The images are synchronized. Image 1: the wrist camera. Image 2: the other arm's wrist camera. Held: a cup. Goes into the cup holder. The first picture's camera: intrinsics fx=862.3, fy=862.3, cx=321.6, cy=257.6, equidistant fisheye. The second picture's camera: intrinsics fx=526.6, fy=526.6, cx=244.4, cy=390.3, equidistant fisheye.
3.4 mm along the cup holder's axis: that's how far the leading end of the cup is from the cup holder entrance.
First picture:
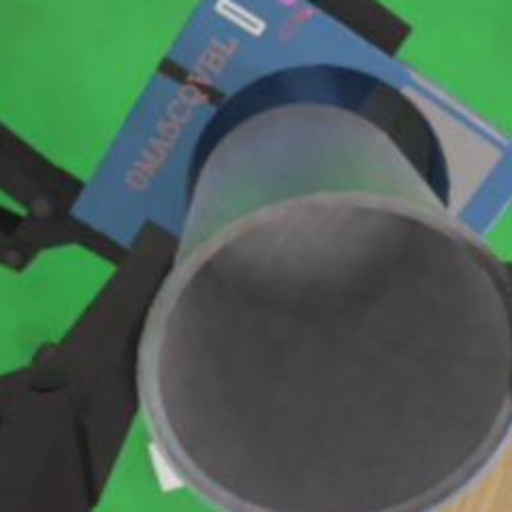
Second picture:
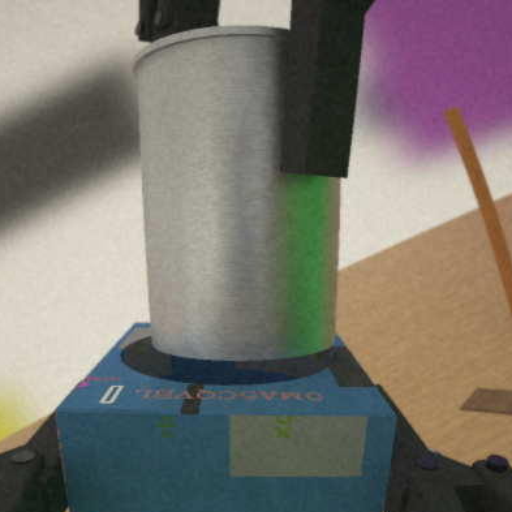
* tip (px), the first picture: (305, 214)
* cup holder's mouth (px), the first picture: (318, 196)
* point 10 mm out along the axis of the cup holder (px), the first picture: (319, 210)
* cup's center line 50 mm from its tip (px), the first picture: (325, 316)
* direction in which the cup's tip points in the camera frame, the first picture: [-0.08, -0.36, 0.93]
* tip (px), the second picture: (243, 338)
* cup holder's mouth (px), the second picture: (228, 350)
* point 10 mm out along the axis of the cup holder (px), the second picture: (228, 312)
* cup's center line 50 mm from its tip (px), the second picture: (240, 143)
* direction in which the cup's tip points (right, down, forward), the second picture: [0.01, 0.96, 0.30]
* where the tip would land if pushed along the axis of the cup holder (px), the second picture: (243, 351)
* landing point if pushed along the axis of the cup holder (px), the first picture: (305, 208)

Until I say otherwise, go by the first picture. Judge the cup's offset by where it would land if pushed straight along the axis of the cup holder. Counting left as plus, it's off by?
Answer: 3 mm

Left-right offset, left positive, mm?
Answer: 3 mm

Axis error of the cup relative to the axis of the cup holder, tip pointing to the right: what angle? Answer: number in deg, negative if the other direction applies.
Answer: -3

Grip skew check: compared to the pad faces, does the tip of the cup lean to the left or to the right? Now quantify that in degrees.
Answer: left, 7°

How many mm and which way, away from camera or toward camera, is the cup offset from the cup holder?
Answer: 3 mm away from the camera.

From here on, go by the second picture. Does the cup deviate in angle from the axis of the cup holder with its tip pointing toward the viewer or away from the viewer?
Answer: toward

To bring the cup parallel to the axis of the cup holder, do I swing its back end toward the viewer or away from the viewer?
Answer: toward
